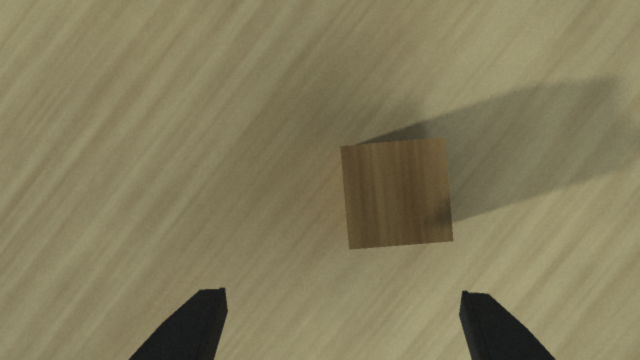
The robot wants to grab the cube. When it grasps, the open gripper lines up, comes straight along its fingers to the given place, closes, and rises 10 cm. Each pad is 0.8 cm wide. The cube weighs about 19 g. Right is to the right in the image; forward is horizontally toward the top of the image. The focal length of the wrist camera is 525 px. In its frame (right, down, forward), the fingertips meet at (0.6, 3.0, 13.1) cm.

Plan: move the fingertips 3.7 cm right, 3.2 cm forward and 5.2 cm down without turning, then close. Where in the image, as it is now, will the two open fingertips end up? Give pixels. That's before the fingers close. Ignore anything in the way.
(365, 171) and (536, 171)

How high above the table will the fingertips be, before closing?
0.9 cm

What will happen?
A finger hits the cube on the way in.

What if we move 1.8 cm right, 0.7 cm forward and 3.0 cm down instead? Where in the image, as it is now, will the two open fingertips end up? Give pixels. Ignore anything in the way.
(305, 253) and (496, 255)

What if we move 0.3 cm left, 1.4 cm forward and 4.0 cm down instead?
(243, 226) and (421, 227)

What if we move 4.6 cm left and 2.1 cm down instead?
(86, 279) and (282, 281)

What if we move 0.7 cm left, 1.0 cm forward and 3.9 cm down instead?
(231, 237) and (411, 238)
